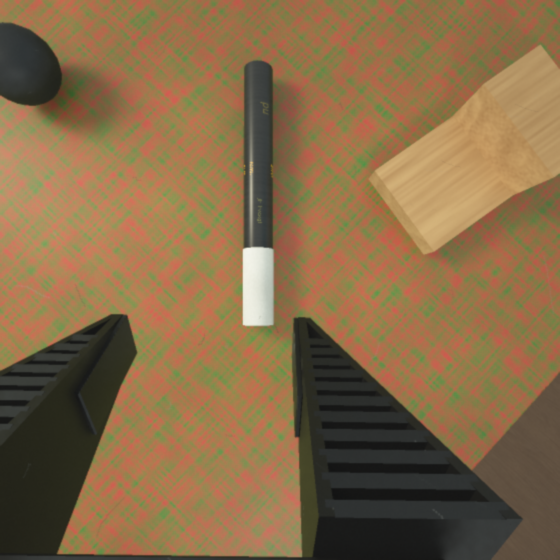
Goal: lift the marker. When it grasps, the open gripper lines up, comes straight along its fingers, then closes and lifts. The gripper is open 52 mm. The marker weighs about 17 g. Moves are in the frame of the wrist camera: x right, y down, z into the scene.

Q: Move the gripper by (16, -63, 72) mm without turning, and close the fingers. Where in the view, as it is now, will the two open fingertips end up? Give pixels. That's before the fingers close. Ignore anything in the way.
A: (220, 193) and (317, 195)

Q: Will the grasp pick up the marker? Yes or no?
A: Yes

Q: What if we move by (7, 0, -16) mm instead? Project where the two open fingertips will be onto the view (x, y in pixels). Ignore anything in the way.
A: (132, 342) and (317, 346)

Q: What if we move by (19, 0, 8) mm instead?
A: (196, 330) and (345, 333)

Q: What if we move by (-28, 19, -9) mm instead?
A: (26, 400) and (200, 403)

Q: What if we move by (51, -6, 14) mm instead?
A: (288, 311) and (429, 313)

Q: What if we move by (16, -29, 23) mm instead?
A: (199, 250) and (331, 252)

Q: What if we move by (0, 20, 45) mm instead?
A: (174, 362) and (288, 364)

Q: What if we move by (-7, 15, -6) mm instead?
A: (102, 386) and (270, 388)
